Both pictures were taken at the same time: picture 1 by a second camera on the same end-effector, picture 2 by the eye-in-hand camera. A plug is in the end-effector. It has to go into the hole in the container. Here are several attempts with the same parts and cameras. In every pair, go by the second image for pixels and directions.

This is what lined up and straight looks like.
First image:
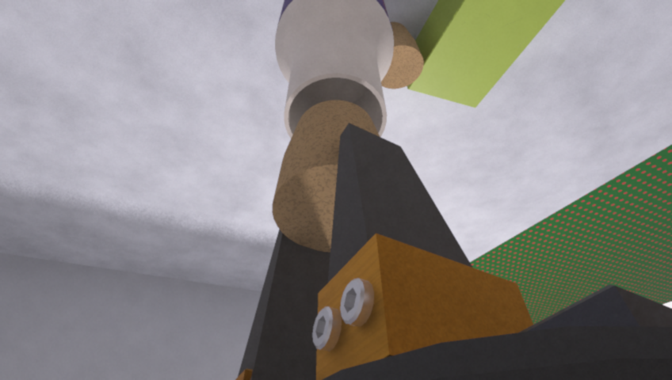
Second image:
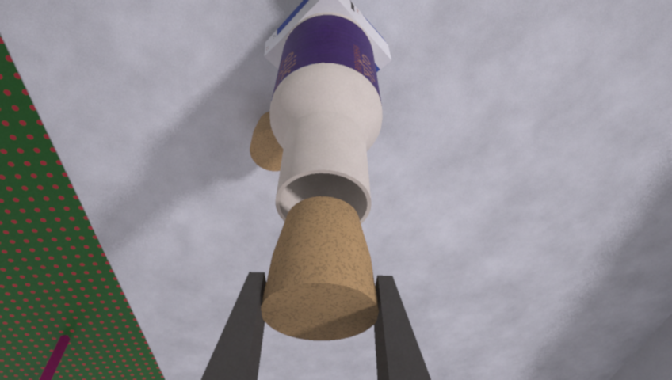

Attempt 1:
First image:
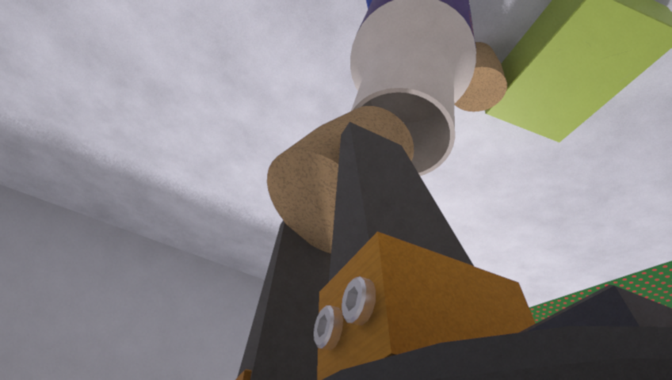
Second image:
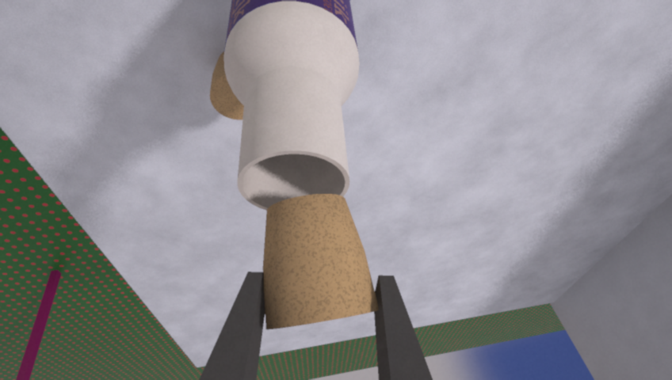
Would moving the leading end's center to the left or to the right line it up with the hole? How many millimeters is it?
left, 3.9 mm
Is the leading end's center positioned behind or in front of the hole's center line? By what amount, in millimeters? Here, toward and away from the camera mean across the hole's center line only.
behind, 5.9 mm
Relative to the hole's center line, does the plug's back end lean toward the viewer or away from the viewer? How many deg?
away, 17 degrees
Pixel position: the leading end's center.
(306, 206)

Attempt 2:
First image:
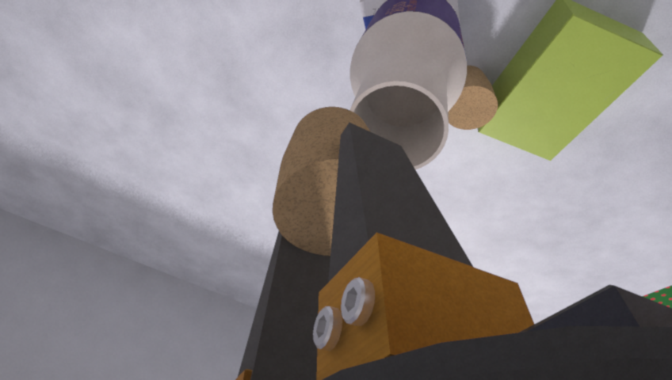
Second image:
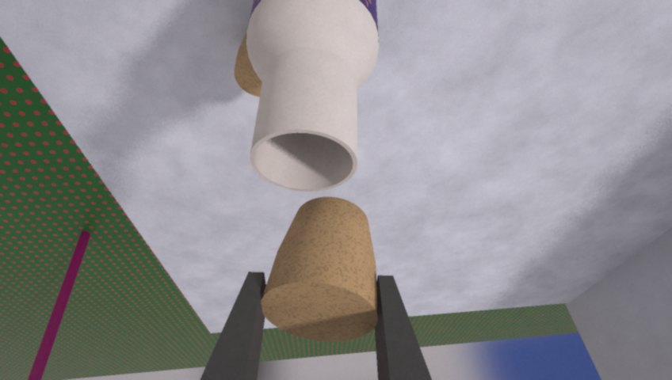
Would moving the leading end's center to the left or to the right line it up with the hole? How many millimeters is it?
left, 10.8 mm
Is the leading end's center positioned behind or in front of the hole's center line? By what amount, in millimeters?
behind, 17.9 mm
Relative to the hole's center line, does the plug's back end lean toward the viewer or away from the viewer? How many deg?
toward, 14 degrees
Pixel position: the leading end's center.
(331, 222)

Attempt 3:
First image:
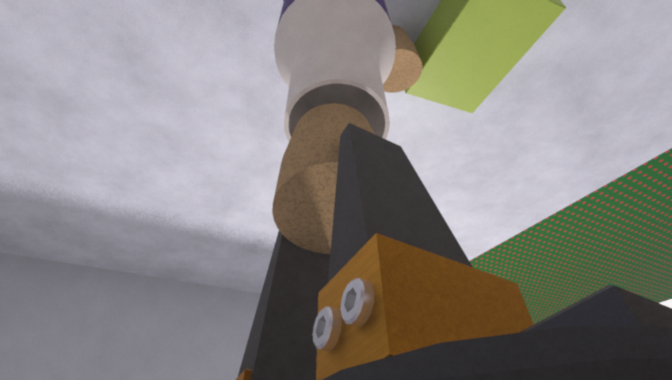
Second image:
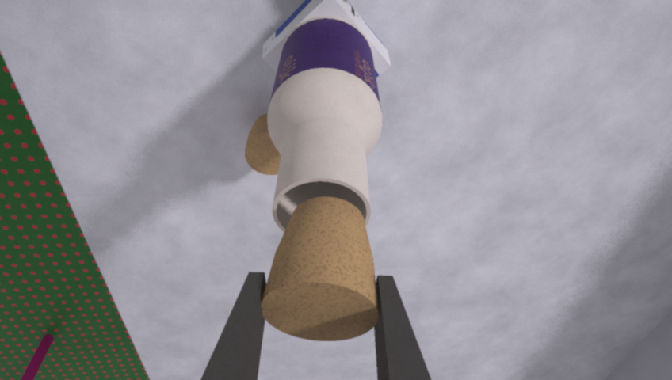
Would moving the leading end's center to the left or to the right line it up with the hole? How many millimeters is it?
left, 2.4 mm
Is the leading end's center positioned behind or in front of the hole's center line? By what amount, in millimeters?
behind, 0.3 mm
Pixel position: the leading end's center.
(327, 222)

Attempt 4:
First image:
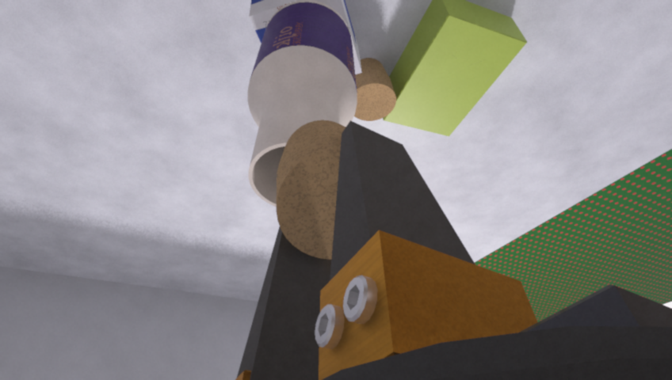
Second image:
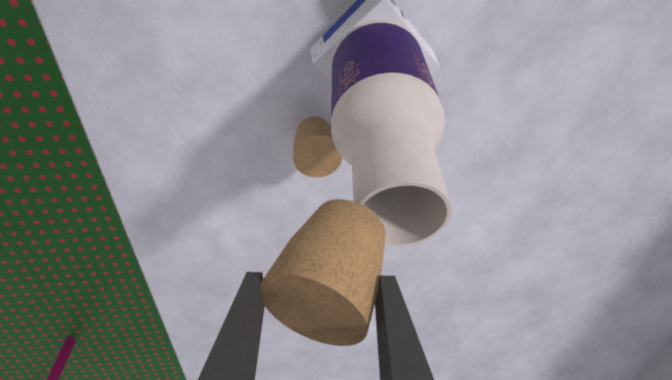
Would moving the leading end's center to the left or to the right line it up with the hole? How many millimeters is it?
right, 19.5 mm
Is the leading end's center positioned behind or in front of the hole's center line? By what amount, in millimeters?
in front, 5.2 mm
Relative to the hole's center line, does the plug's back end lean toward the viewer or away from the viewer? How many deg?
toward, 5 degrees
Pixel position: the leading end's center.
(349, 226)
